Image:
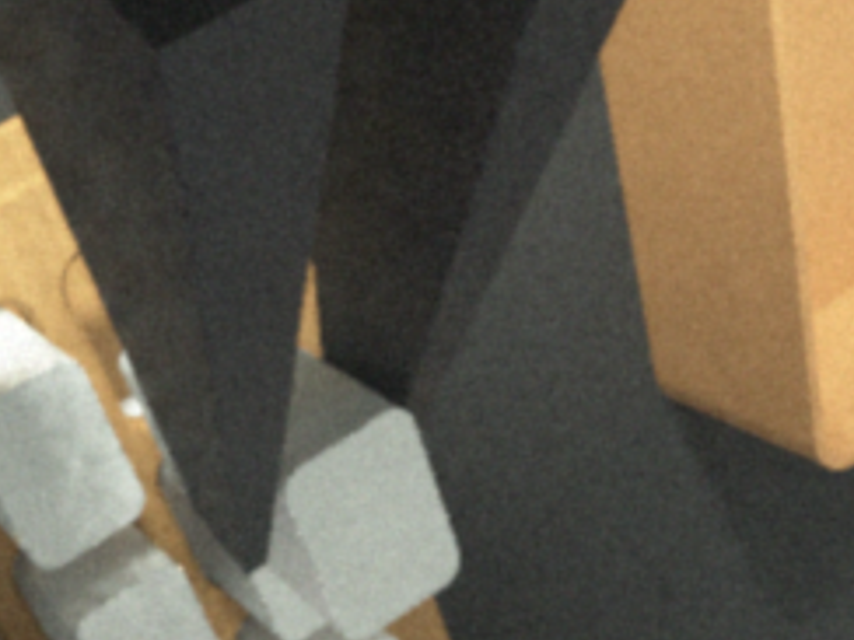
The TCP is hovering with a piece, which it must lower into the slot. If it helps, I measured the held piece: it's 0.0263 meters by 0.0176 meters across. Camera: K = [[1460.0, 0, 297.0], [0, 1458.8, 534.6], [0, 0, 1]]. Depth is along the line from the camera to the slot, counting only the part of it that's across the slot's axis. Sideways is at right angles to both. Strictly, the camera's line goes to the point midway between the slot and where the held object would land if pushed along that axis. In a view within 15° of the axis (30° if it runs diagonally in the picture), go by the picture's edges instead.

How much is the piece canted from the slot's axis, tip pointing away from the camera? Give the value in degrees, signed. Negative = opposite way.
+1
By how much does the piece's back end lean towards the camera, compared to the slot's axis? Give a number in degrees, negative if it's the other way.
+1
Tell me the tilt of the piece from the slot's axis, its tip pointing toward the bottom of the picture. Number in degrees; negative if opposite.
-1
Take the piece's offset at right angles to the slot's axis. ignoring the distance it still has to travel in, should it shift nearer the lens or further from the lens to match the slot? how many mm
nearer the lens, 4 mm
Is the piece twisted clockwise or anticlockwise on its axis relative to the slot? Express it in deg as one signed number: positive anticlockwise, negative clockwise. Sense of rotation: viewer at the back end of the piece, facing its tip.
0
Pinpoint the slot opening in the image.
(156, 321)
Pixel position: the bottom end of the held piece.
(202, 397)
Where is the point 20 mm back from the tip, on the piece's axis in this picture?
(268, 448)
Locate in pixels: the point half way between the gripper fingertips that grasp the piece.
(297, 497)
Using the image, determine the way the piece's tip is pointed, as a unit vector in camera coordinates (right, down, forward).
[-0.48, -0.40, 0.78]
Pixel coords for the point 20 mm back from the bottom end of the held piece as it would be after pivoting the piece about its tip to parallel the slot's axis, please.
(272, 445)
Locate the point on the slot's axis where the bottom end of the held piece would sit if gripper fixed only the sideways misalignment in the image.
(204, 352)
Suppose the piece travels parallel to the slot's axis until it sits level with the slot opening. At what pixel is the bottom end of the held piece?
(154, 365)
